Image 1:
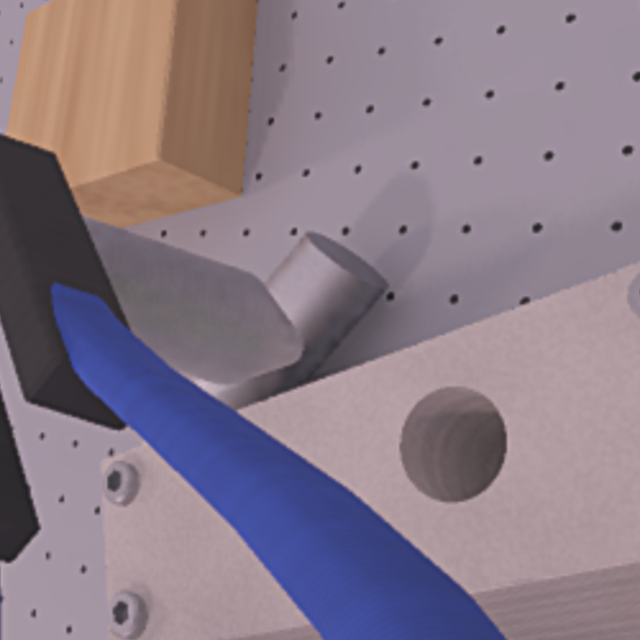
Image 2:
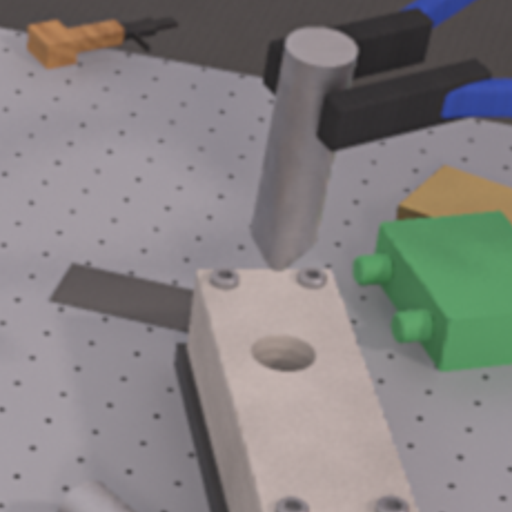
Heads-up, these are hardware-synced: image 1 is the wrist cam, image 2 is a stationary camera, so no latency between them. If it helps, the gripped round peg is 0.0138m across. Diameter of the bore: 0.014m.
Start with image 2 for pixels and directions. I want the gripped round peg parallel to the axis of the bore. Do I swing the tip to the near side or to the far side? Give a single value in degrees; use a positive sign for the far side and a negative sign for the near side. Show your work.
Tip at (277, 265)
50 mm back along its center line: (318, 62)
If it were straight, that would be at (308, 49)
The difference has a component of 10.4 px to the near side
At about 2.35 px/mm, that's 10.4 / 2.35 = 4.4 mm
Its rear end leans asin(4.4 / 50) = 5° that way, so its tip points to the far side
Answer: -5
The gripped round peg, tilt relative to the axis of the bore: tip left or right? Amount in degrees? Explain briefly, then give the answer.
Tip at (277, 265)
50 mm back along its center line: (318, 62)
If it were straight, that would be at (308, 49)
The difference has a component of 11.8 px right
At about 5.19 px/mm, that's 11.8 / 5.19 = 2.3 mm
Its rear end leans asin(2.3 / 50) = 3° that way, so its tip points left
Answer: left, 3°
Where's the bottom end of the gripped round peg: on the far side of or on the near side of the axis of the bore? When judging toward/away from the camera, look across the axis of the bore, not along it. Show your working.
Image 2: tip at (277, 265), bore at (283, 353)
Image 1: tip at (290, 347), bore at (451, 443)
Let g be the gap along the axis, d the offset away from image 2's camera, and s the offset to the right in image 2
s ≈ -4.0 mm
In image 2 it looks 17.9 mm out along the axis: 0.83 g + 0.56 d = 17.9
In image 1 it looks 17.6 mm out along the axis: 0.68 g - 0.69 d - 0.27 s = 17.6
Solving: g = 22.7 mm, d = -1.6 mm
Answer: near side
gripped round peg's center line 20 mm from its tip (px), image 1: (142, 297)
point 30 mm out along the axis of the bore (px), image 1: (250, 358)
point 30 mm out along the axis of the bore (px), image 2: (301, 234)
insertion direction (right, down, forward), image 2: [-0.02, 0.79, 0.61]
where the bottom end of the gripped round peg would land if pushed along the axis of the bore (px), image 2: (264, 354)
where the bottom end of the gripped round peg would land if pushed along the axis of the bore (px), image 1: (439, 411)
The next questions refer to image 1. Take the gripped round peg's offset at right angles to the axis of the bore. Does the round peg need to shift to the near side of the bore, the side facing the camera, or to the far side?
near
